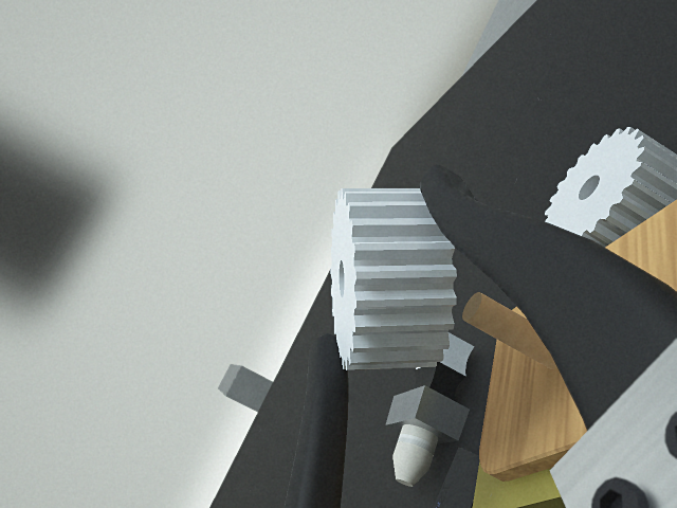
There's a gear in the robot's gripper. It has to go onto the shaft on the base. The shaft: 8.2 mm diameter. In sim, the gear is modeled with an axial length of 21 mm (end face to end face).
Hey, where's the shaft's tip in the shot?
(472, 306)
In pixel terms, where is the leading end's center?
(427, 277)
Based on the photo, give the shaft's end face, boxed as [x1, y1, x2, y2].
[462, 292, 481, 321]
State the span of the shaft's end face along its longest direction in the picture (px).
33 px
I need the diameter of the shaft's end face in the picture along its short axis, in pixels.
13 px
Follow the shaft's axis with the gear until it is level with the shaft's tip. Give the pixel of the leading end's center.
(472, 302)
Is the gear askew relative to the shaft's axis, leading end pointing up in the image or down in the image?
Up
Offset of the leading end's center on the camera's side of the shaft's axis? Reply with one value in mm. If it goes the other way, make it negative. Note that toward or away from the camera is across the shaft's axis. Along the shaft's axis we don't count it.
-1
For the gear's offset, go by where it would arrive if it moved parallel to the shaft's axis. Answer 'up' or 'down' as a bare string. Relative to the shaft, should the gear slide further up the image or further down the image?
down
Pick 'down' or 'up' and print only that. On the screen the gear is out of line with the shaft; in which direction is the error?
up
